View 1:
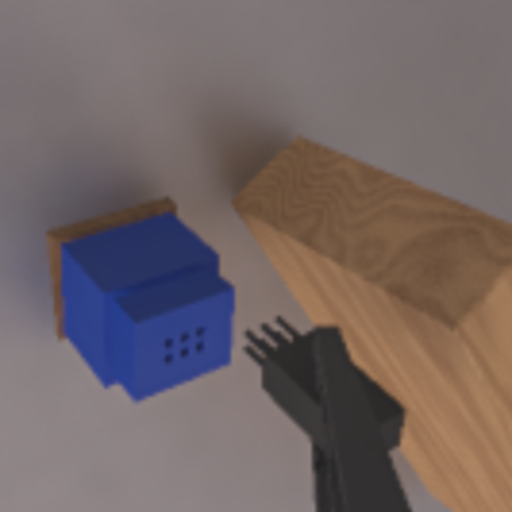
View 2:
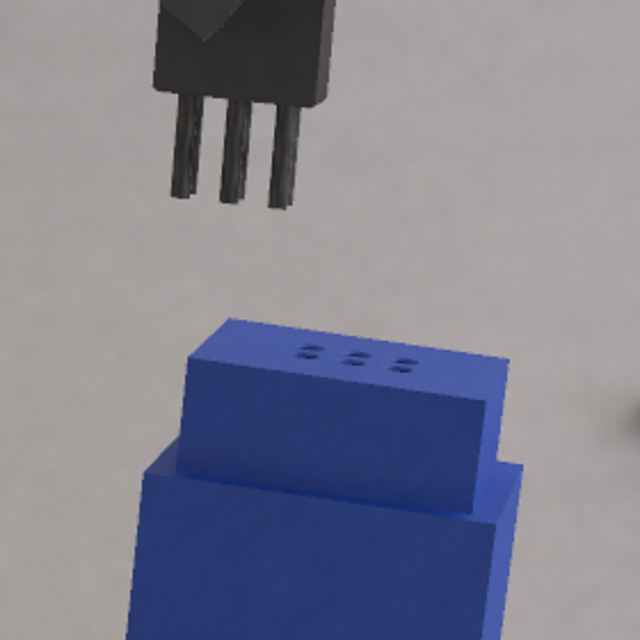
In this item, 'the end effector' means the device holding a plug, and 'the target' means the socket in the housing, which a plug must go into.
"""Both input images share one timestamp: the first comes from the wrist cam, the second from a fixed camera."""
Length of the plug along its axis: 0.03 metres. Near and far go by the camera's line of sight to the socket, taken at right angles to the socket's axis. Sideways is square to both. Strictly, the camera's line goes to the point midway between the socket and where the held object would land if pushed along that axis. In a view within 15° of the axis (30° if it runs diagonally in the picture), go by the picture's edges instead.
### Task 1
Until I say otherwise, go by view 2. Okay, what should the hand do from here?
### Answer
Swing the plug's rear end 2° toward the camera, pivoting on its tip. Shift the plug 10.1 mm right and 5.5 mm away from the camera. Then guide it straight in.
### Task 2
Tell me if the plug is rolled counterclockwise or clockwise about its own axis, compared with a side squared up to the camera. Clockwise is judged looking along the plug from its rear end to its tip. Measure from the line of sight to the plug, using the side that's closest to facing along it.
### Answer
clockwise
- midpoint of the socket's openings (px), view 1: (185, 345)
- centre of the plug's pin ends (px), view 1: (262, 333)
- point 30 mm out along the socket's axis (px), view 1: (280, 447)
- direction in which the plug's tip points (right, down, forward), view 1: [-0.56, -0.39, 0.73]
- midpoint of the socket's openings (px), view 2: (353, 358)
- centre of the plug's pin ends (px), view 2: (231, 200)
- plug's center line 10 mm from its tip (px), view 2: (243, 60)
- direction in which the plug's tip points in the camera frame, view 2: [-0.11, 0.97, 0.23]
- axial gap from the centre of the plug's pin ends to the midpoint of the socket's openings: 11.3 mm
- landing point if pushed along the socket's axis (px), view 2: (215, 355)
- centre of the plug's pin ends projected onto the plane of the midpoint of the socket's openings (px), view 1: (227, 300)
